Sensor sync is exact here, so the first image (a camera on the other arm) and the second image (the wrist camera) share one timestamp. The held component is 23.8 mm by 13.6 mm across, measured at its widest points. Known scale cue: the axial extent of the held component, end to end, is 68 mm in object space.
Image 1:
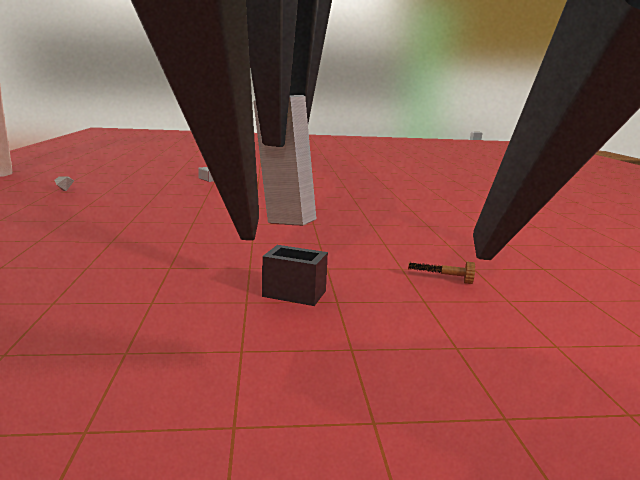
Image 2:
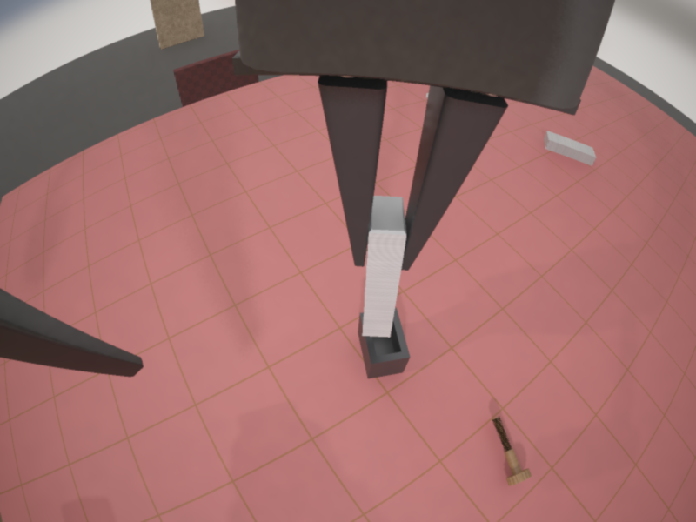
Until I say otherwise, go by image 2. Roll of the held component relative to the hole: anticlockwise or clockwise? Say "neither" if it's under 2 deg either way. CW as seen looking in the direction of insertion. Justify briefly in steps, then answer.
Across its bottom, its midline runs from [365, 317] to [387, 318]
Matched to the hole, that would run from [365, 319] to [387, 316]
So it's rolled about 14° clockwise
Answer: Clockwise
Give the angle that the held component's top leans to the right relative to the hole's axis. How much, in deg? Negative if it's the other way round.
-3
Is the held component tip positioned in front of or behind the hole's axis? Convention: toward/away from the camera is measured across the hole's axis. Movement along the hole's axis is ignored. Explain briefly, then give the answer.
Image 2: bottom at [376, 318], hole at [384, 334]
Image 1: bottom at [292, 222], hole at [295, 254]
Let g be the gap along the axis, d the offset away from image 2's camera, and s the offset to the right in image 2
s ≈ -6.2 mm
In image 2 it looks 7.2 mm out along the axis: 0.45 g + 0.89 d + 0.03 s = 7.2
In image 1 it looks 17.8 mm out along the axis: 0.94 g + 0.24 d + 0.25 s = 17.8
Solving: g = 21.2 mm, d = -2.4 mm
Answer: In front
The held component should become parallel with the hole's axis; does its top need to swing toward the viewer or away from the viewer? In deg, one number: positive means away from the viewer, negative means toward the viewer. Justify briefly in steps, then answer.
If it were straight, the held component would be seen about 29° from end-on
It's seen about 37° from end-on
Its top leans 37 - 29 = 8° away from the viewer, so its bottom points toward the viewer
Answer: -8
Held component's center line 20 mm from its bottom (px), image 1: [288, 186]
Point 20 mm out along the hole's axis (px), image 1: [296, 221]
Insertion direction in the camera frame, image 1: [-0.04, 0.95, 0.31]
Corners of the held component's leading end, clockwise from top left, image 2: [365, 301], [387, 302], [387, 336], [364, 335]
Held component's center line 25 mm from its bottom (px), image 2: [380, 286]
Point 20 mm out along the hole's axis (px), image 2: [388, 317]
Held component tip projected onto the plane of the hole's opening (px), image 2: [373, 336]
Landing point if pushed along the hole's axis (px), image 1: [291, 257]
